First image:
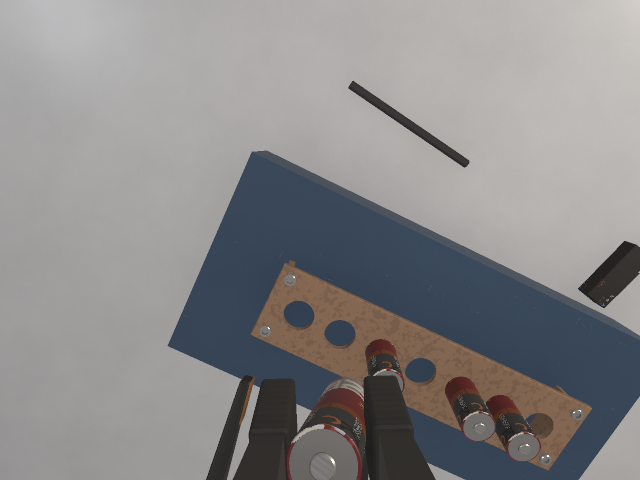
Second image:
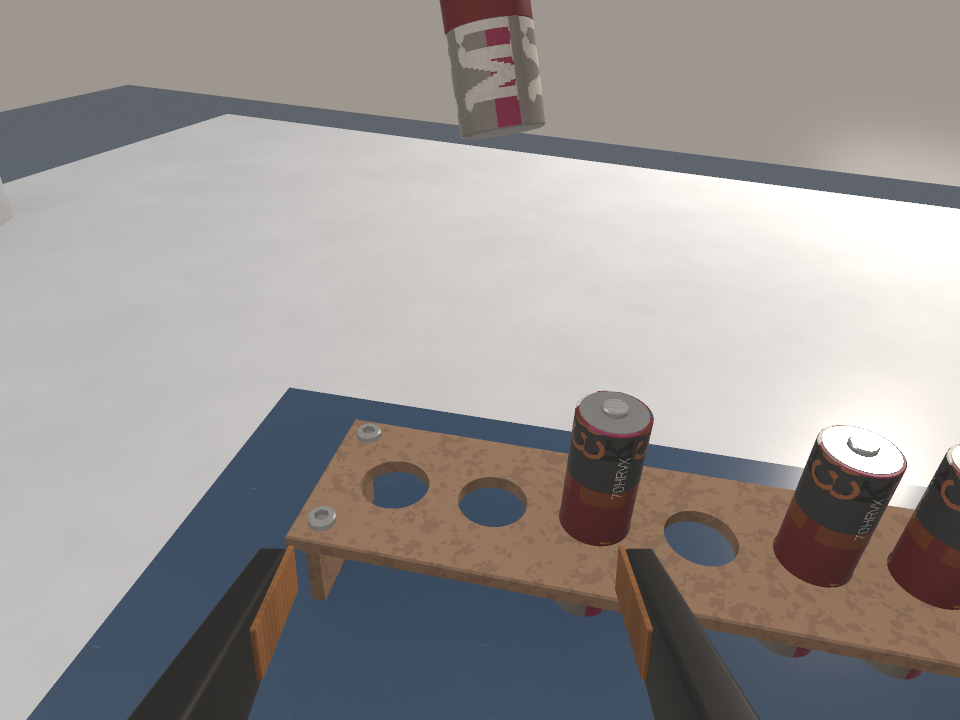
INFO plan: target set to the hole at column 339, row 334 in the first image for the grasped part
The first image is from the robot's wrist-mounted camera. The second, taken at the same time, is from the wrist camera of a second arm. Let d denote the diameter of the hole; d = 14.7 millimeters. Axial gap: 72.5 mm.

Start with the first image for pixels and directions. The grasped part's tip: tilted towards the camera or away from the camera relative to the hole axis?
away
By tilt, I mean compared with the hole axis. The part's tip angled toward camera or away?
away
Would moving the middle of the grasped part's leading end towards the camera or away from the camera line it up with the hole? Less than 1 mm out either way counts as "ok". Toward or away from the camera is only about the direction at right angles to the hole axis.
away
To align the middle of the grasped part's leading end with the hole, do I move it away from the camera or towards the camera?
away
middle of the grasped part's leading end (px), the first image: (346,401)
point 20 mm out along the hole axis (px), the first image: (340,355)
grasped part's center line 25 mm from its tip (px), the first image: (337,426)
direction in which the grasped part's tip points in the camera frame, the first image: [0.15, 0.13, 0.98]
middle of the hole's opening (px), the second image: (492,500)
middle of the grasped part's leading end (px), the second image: (503,133)
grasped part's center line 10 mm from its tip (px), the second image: (494,69)
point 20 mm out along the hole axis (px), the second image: (497,425)
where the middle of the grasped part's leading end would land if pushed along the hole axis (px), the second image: (483,462)
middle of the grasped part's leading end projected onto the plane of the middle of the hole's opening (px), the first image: (342,310)
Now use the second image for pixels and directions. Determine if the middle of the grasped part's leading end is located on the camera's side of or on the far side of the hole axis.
far side
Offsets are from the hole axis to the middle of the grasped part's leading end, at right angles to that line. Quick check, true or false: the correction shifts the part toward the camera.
True
